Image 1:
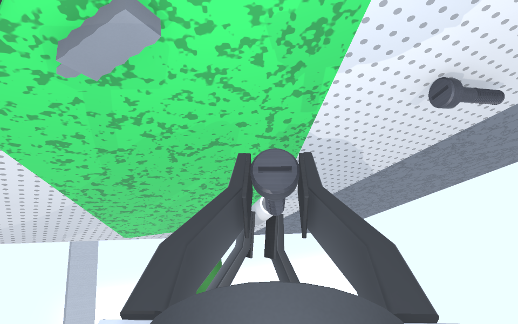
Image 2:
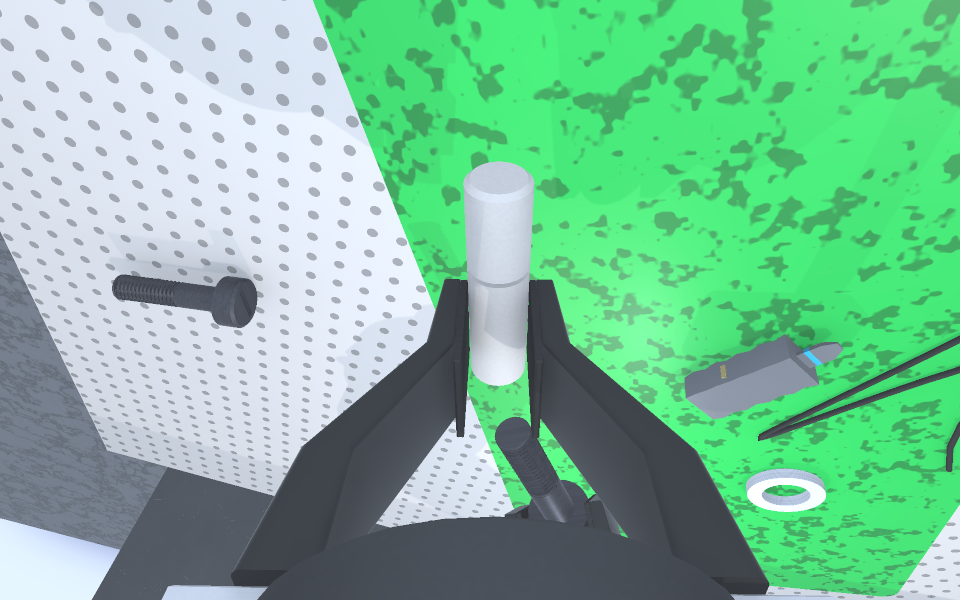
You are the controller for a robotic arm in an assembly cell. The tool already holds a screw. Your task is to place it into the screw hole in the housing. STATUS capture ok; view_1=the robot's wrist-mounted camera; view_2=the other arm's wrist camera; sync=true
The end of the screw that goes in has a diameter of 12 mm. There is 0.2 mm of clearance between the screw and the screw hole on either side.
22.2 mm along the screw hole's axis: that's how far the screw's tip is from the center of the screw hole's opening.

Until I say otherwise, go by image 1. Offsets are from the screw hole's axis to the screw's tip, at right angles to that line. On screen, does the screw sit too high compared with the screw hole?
No

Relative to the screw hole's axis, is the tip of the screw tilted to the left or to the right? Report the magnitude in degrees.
Right, 19.6°

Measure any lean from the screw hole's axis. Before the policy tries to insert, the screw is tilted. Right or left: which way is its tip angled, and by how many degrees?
Right, 19.6 degrees

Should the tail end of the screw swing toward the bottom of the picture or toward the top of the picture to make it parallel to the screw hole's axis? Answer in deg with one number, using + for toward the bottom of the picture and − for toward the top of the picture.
0.7

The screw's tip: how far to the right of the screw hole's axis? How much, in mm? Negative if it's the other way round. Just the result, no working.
-4.4

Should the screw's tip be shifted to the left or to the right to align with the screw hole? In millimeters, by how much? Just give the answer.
Right, 4.4 mm

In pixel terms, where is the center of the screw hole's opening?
(270, 203)

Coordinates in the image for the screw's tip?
(275, 206)

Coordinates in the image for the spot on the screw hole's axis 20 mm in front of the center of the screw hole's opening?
(280, 195)

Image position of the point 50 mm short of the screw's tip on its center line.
(275, 179)

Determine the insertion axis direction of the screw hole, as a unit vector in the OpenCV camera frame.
[-0.29, 0.38, 0.88]

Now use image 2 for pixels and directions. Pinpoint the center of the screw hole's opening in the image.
(498, 364)

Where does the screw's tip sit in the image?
(512, 432)

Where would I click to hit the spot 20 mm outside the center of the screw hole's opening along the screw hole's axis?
(497, 405)

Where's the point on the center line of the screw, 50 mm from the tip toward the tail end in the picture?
(556, 506)

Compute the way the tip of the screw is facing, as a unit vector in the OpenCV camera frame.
[-0.35, -0.68, -0.65]

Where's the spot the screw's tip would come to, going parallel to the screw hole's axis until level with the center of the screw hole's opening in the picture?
(513, 387)

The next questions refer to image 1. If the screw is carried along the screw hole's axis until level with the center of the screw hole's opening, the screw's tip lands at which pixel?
(264, 214)
